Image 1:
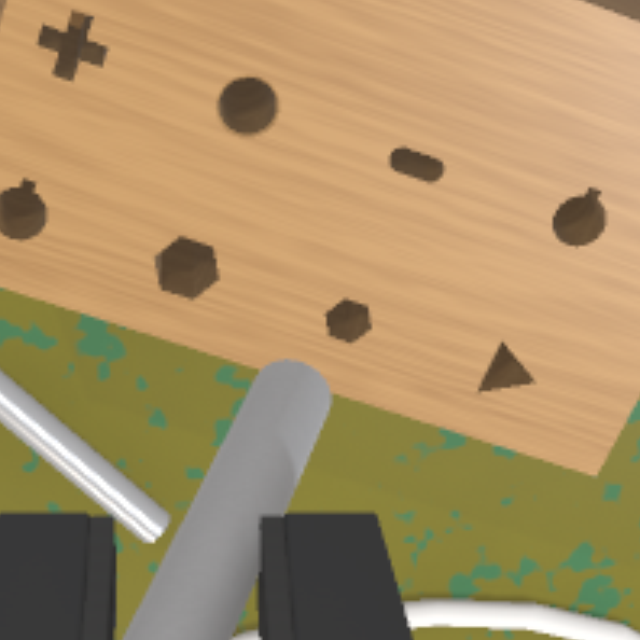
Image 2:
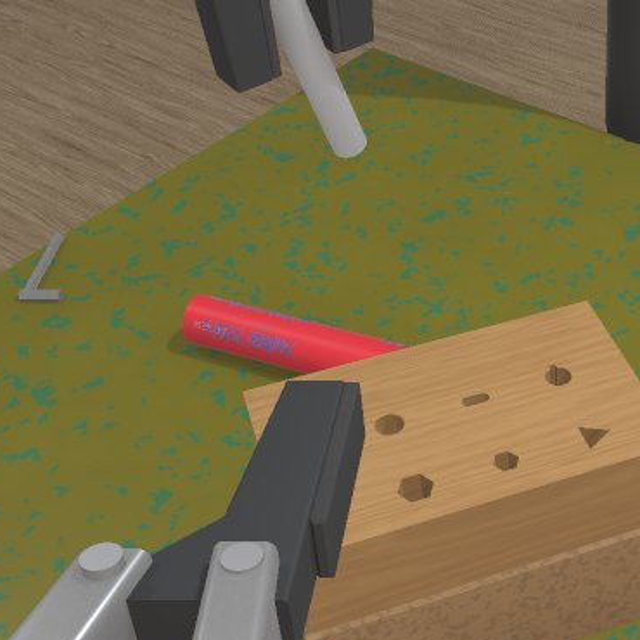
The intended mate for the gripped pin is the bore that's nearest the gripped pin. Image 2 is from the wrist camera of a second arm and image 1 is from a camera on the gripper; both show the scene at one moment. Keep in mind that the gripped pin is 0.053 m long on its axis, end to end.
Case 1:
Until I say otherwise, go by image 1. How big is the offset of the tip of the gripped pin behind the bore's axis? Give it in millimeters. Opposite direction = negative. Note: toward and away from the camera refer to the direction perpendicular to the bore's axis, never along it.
-0.2
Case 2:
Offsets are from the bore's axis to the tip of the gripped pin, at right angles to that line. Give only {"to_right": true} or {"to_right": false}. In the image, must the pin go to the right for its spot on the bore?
{"to_right": false}
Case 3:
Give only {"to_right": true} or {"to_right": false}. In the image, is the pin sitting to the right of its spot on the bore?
{"to_right": true}
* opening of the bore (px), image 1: (247, 106)
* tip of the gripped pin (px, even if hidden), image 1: (292, 393)
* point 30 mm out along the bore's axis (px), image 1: (255, 181)
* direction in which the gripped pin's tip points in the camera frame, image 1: [0.27, -0.55, 0.79]
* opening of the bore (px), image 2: (389, 423)
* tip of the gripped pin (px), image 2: (350, 146)
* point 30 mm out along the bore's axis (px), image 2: (376, 345)
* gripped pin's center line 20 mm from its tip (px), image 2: (319, 79)
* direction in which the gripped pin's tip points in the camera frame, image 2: [0.19, 0.52, 0.83]
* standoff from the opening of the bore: 90.5 mm
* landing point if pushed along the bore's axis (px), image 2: (392, 420)
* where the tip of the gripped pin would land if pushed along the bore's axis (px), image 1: (258, 103)
